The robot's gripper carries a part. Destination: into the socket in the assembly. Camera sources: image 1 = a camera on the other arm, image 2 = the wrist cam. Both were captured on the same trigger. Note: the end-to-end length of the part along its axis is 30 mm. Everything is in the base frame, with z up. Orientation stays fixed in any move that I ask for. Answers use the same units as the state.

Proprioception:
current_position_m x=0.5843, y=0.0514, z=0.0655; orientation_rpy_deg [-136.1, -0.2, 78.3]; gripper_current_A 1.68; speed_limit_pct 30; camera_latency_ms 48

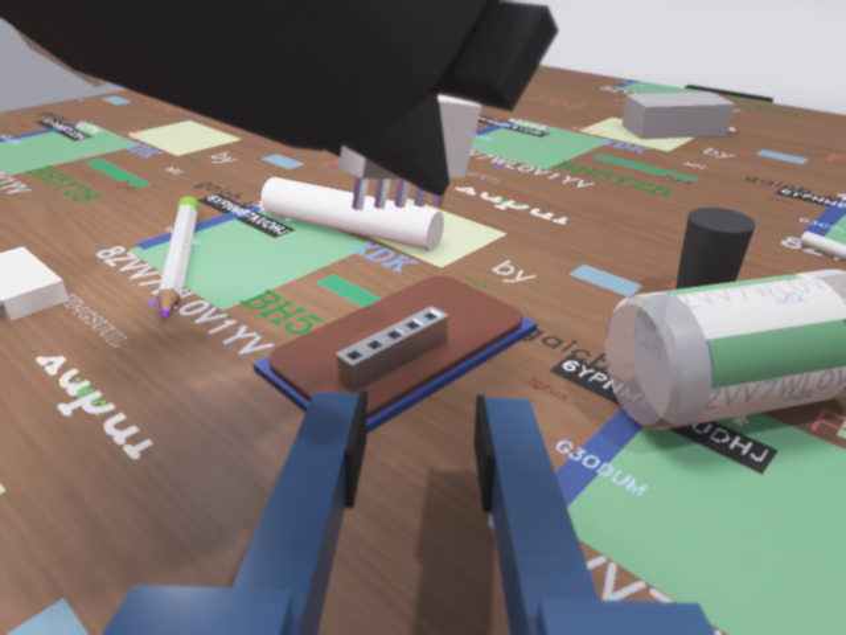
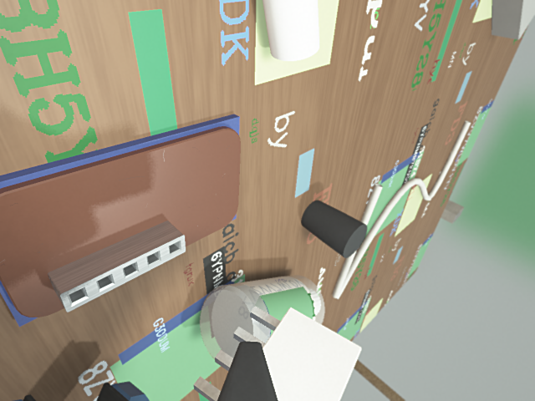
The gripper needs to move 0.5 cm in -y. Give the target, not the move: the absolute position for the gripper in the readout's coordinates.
x=0.5843, y=0.0464, z=0.0655
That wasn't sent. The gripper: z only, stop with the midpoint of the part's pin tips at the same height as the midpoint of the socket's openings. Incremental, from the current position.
x=0.0000, y=0.0000, z=-0.0409
